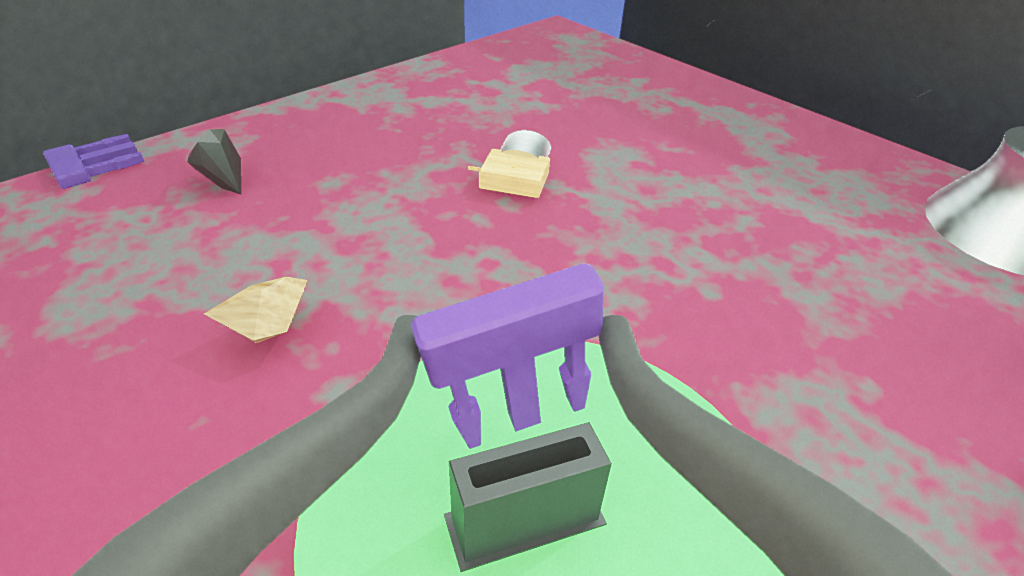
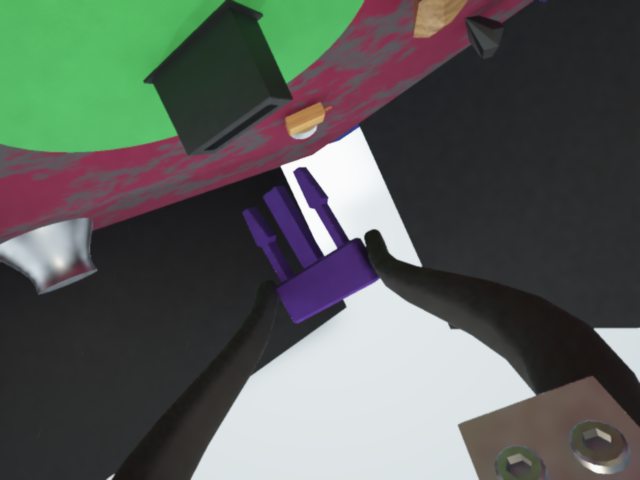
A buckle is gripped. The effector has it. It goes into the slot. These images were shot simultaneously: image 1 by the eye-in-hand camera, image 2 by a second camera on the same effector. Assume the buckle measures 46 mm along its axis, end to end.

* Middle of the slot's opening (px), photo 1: (530, 461)
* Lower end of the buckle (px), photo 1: (524, 418)
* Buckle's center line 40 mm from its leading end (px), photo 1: (510, 319)
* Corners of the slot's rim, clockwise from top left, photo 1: (466, 468), (582, 435), (592, 454), (473, 489)
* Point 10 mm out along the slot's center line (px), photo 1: (532, 439)
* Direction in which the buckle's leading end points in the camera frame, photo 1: [0.08, 0.65, 0.76]
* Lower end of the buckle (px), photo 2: (273, 190)
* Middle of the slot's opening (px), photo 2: (239, 129)
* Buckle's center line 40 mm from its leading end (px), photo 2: (329, 287)
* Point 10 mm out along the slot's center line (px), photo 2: (251, 153)
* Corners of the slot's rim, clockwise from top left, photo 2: (202, 151), (268, 104), (279, 105), (214, 149)
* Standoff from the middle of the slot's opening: 26 mm
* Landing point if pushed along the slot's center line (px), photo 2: (241, 122)
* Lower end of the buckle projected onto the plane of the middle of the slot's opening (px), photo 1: (520, 478)
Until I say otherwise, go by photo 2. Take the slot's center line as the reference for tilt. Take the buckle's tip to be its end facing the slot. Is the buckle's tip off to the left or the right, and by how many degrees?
The left, 5°
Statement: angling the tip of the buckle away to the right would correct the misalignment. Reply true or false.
true
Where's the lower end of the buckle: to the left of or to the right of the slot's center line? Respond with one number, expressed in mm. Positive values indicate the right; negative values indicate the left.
2
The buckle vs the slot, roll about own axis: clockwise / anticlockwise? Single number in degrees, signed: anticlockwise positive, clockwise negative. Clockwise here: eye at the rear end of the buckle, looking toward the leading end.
-1
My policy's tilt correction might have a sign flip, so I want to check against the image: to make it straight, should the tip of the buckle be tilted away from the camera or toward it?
The tip should be tilted toward the camera.
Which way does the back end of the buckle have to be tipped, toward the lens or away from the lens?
Away from the lens
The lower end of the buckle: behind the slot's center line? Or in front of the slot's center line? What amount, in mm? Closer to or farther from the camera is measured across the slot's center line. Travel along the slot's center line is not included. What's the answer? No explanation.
In front, 6 mm
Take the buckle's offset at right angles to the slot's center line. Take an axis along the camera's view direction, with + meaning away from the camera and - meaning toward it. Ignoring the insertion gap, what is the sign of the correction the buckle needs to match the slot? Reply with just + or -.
+
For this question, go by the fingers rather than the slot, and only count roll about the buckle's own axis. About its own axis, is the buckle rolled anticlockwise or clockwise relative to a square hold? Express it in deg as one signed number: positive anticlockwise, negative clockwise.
19
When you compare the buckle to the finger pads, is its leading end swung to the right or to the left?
Left
